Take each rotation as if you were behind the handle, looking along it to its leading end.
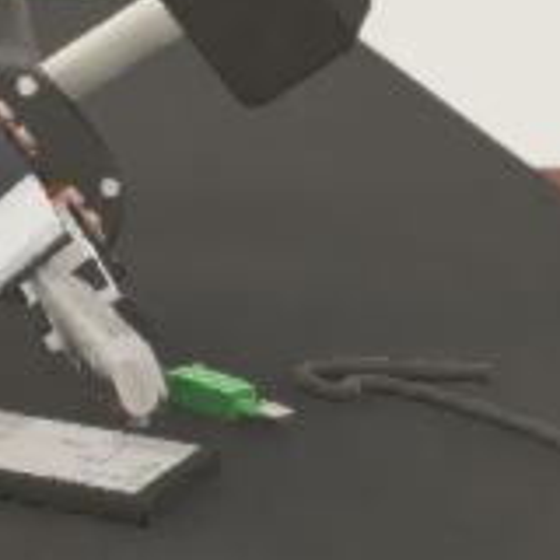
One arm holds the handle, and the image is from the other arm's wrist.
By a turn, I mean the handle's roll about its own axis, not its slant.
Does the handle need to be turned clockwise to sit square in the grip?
yes
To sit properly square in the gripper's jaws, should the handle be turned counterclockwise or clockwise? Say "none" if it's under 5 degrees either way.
clockwise
